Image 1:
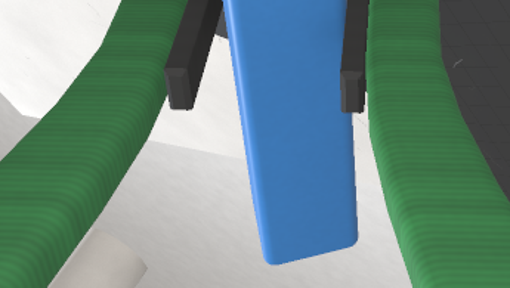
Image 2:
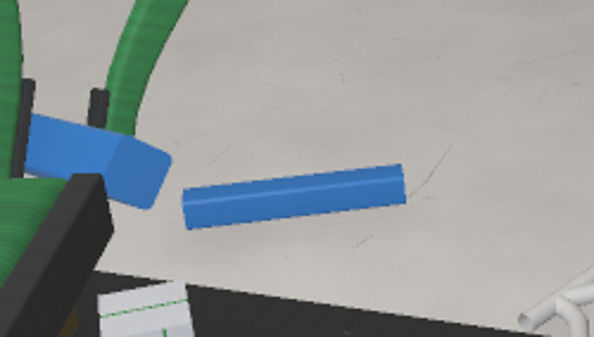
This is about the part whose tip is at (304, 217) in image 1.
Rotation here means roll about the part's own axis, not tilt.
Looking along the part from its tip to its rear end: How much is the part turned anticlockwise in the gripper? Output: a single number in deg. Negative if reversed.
-17
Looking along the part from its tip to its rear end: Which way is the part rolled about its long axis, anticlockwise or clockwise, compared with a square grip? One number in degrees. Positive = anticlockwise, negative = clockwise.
-17
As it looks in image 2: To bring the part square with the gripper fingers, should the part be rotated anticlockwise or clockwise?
anticlockwise
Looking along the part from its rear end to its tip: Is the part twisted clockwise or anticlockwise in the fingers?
anticlockwise
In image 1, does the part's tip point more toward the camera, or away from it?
away
